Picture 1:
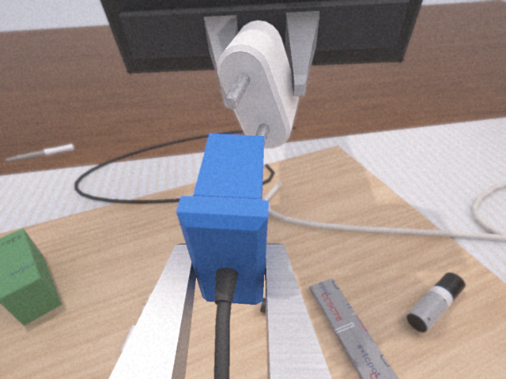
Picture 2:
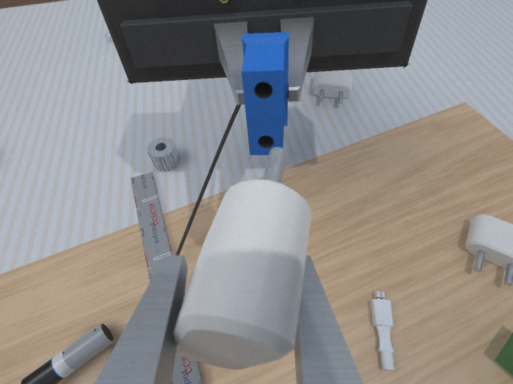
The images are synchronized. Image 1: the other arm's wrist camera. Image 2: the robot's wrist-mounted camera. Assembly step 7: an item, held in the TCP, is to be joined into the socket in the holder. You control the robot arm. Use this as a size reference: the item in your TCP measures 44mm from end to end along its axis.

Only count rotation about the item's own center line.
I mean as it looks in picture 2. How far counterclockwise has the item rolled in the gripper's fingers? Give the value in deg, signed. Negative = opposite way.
-19

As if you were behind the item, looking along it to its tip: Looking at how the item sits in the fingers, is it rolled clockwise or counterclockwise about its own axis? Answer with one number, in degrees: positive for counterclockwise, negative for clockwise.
-19

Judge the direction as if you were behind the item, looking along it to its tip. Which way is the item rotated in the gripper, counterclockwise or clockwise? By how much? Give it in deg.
clockwise, 19°
